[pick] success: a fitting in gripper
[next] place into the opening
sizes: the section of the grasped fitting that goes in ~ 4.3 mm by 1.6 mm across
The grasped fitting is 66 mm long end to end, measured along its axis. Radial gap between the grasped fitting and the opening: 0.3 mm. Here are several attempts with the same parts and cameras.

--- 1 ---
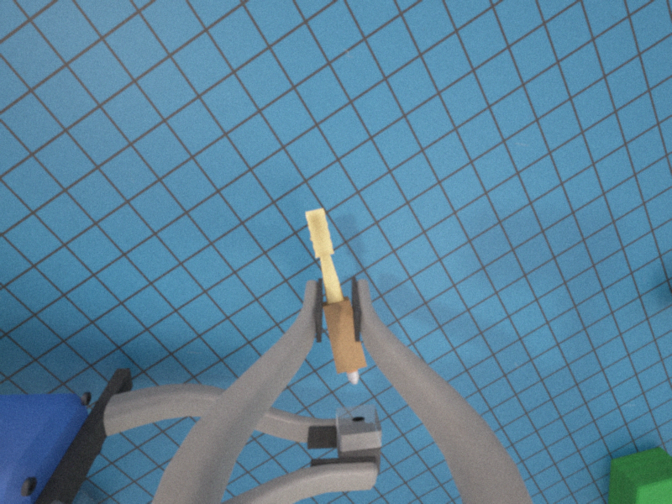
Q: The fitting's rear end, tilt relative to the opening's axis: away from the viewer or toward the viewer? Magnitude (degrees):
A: away, 17°
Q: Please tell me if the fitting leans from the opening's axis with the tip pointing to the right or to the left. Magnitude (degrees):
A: right, 13°
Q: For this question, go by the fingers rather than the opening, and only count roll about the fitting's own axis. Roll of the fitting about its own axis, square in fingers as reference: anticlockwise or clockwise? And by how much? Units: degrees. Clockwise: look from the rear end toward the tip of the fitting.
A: anticlockwise, 4°
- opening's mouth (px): (358, 419)
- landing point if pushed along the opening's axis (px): (354, 408)
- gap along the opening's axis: 12.2 mm

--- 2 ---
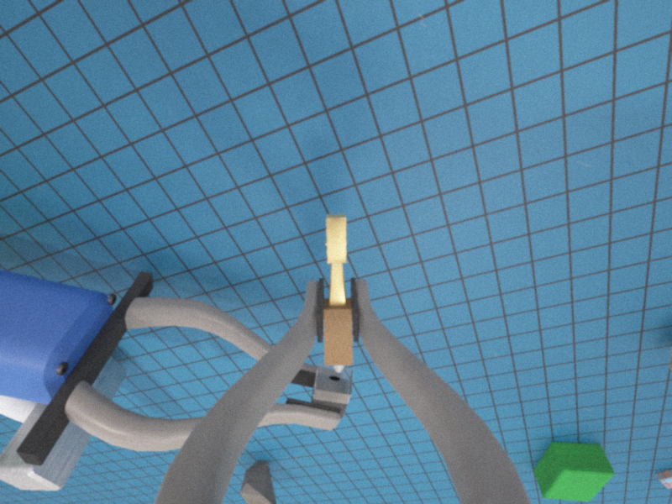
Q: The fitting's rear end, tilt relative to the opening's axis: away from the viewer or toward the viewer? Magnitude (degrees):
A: away, 15°
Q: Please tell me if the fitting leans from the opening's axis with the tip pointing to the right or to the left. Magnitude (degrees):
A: right, 14°
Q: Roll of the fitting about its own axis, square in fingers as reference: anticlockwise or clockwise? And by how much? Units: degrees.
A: 0°
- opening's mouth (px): (334, 378)
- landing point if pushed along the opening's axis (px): (334, 384)
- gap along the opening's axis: 10.3 mm

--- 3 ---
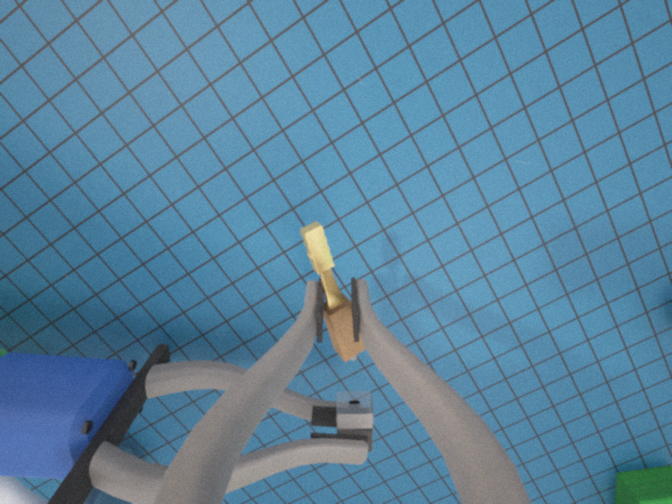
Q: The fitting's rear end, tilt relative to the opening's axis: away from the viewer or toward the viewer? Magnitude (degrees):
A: toward, 11°
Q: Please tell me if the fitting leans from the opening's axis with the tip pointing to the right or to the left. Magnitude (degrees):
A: right, 13°
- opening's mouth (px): (354, 402)
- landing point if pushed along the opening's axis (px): (354, 393)
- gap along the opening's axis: 18.5 mm
